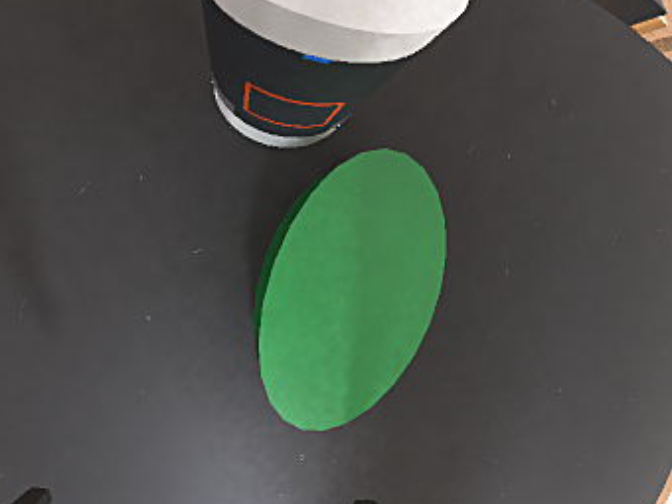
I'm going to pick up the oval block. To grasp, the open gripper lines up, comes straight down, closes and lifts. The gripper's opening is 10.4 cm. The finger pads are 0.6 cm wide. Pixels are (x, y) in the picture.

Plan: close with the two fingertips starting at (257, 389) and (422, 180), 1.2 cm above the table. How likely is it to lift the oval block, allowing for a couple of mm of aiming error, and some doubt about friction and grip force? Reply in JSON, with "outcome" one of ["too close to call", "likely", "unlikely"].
{"outcome": "likely"}
